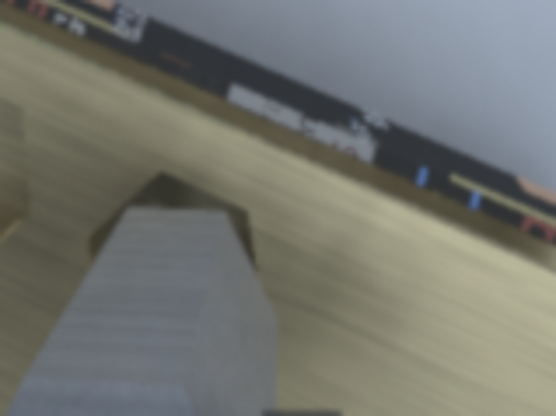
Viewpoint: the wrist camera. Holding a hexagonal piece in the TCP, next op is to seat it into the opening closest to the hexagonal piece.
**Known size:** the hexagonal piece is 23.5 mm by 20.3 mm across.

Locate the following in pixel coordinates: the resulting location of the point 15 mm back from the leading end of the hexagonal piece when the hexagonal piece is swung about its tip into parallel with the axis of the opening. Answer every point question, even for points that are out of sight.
(175, 382)
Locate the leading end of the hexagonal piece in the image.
(176, 314)
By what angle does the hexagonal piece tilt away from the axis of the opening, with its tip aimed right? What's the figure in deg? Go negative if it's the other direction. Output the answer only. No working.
7
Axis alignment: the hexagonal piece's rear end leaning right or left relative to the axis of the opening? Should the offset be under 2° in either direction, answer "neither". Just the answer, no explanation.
Left
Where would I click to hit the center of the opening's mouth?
(174, 281)
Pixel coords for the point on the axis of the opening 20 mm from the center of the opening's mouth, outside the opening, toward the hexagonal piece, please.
(174, 360)
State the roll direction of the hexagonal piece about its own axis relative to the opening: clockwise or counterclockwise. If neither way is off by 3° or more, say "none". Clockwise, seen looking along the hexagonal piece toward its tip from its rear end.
Counterclockwise
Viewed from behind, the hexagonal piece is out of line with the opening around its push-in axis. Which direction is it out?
Counterclockwise
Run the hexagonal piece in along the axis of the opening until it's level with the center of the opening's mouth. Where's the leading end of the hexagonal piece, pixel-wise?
(176, 280)
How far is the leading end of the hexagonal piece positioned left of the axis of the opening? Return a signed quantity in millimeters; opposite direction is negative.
0
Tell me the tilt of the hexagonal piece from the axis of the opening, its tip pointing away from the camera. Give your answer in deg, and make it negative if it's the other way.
3
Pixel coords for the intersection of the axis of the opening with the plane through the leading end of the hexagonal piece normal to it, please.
(174, 315)
